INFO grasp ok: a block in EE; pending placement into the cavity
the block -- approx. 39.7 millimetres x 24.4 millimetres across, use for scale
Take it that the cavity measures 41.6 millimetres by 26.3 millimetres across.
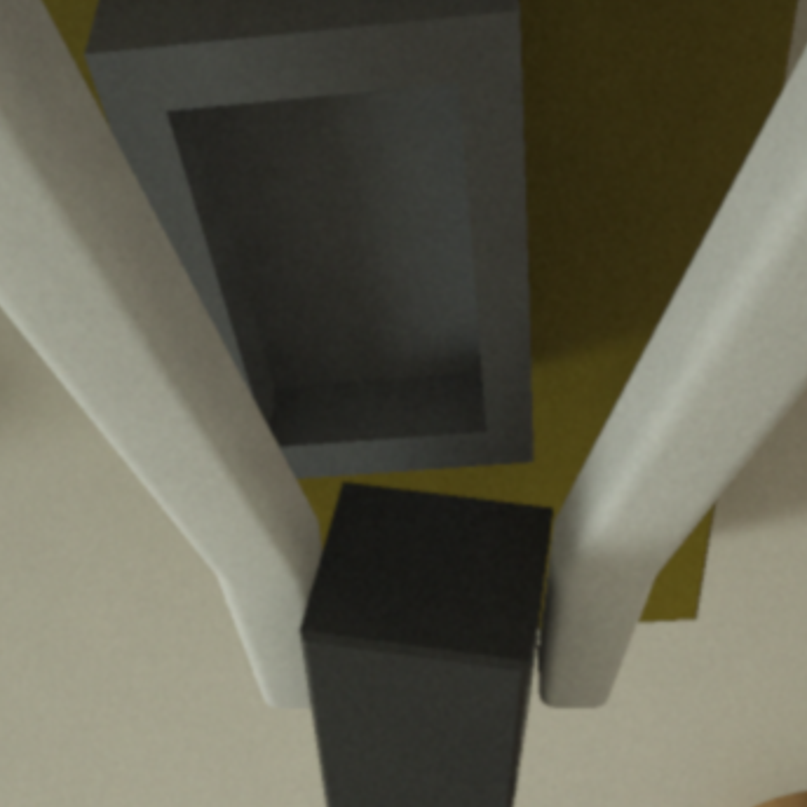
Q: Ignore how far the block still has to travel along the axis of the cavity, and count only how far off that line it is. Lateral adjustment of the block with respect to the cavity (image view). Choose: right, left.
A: Left
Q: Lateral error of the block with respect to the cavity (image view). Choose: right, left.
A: Right
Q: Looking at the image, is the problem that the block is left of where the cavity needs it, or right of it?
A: It's right of it.
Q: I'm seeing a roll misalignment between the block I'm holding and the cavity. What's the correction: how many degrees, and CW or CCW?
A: 5.5° CCW
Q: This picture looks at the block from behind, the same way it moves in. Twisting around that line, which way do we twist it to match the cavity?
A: Counterclockwise.
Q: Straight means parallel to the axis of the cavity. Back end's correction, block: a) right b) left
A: a
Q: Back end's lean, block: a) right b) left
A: b
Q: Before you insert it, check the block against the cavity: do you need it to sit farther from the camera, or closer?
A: Closer
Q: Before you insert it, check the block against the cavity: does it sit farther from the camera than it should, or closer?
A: Farther
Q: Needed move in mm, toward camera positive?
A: 38.6 mm
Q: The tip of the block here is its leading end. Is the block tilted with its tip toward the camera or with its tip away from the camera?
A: It's tilted 2.3° with its tip away from the camera.
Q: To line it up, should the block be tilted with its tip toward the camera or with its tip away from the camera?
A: Tilt it 2.3° with its tip toward the camera.
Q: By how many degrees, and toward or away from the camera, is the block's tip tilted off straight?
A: 2.3 degrees, away from the camera.
